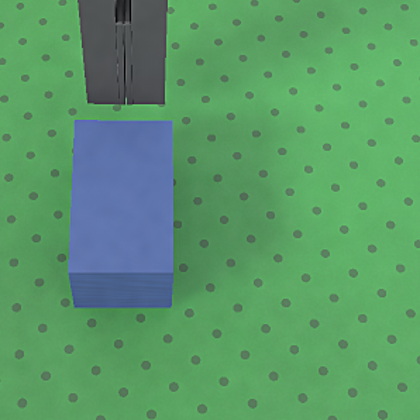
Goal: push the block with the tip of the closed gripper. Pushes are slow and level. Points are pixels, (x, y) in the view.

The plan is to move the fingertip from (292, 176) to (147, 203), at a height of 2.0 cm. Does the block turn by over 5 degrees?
No
